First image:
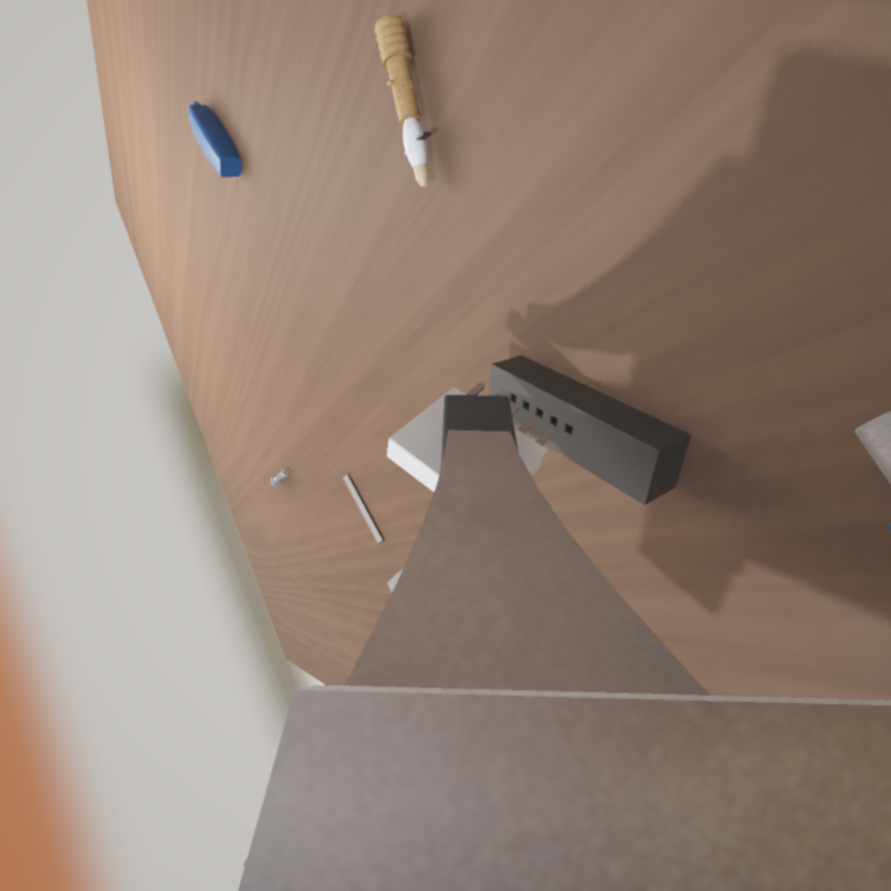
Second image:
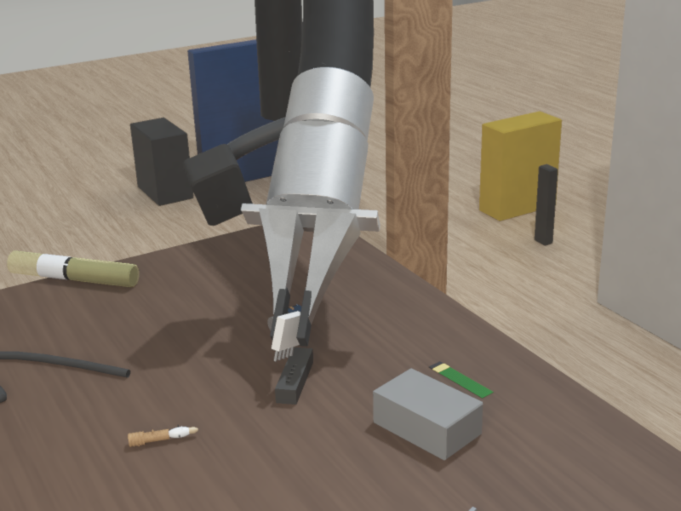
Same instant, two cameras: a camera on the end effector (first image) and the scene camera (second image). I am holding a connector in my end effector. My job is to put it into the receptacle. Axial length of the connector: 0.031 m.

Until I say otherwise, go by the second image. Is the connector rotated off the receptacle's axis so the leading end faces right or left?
Left
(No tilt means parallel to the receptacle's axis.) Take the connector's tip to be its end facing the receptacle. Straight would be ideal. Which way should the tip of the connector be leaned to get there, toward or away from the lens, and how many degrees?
Away from the lens, 13°
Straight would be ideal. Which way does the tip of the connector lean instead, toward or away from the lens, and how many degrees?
Toward the lens, 13°
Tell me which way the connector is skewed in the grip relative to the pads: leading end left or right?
Left
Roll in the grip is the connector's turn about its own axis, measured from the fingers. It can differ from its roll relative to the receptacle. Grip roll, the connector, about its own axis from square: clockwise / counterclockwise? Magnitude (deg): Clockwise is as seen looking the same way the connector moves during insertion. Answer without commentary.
18° clockwise
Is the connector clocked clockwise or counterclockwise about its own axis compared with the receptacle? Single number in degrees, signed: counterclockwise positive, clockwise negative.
-19
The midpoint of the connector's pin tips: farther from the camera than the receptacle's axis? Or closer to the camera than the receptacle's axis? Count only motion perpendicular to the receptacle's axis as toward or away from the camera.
Farther
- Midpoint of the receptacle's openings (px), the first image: [539, 413]
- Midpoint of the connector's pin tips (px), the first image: [516, 407]
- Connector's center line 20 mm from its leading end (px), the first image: [466, 454]
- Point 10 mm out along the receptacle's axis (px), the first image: [509, 424]
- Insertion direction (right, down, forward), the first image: [0.81, -0.30, 0.50]
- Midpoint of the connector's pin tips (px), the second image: [283, 358]
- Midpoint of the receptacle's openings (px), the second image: [291, 373]
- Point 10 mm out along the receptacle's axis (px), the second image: [290, 360]
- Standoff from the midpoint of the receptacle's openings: 10.3 mm
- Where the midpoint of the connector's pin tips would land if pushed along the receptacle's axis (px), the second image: [284, 371]
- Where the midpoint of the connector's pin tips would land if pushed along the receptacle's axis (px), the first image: [547, 396]
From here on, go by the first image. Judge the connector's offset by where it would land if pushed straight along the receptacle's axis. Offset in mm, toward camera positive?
5.0 mm
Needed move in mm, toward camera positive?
-5.0 mm
